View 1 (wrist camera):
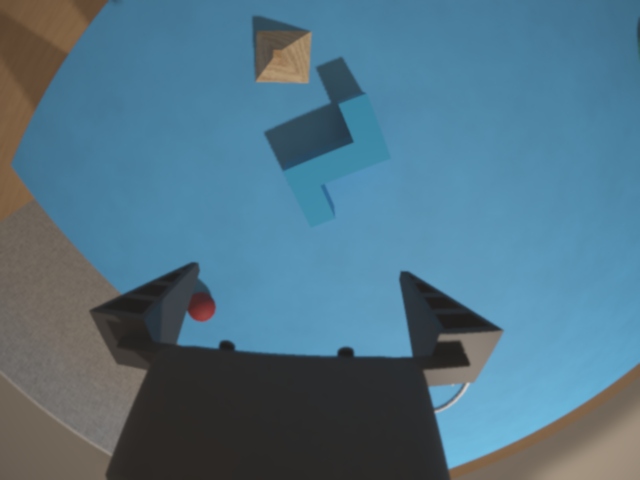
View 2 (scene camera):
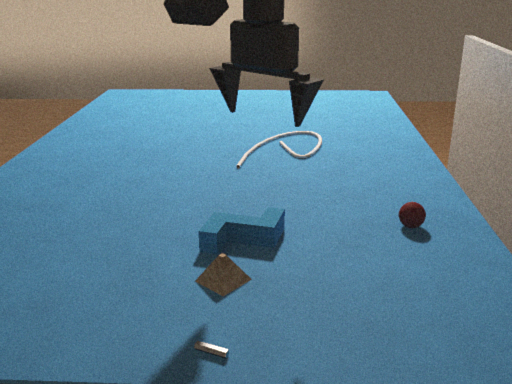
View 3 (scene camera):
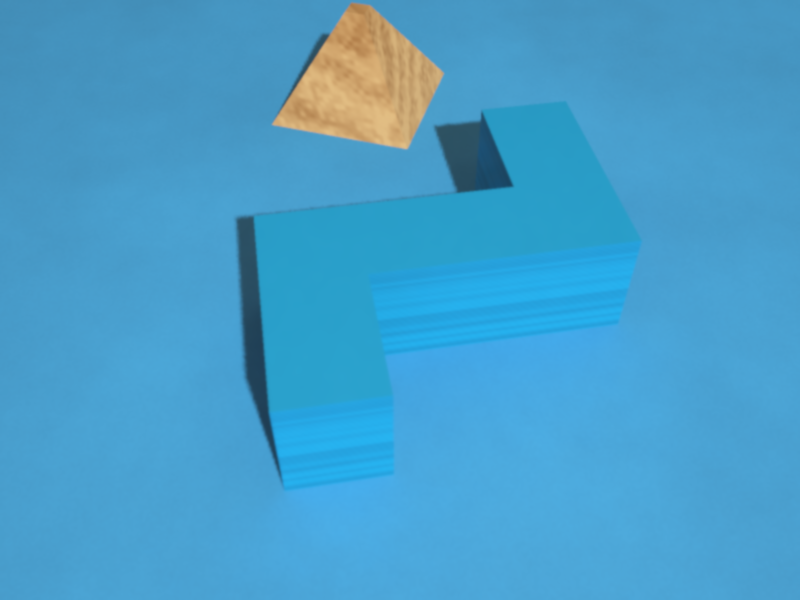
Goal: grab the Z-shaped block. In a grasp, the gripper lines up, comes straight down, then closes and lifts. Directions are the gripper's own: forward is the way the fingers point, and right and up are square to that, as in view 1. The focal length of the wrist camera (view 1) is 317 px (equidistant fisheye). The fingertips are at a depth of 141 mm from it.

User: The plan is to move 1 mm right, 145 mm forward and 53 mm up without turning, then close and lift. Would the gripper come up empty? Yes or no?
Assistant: Yes

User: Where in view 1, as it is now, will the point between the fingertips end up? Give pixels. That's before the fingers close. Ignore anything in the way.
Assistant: (313, 110)

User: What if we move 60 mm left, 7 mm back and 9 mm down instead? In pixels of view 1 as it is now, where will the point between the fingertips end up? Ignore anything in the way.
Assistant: (172, 288)

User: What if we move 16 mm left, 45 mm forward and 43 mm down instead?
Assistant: (278, 283)
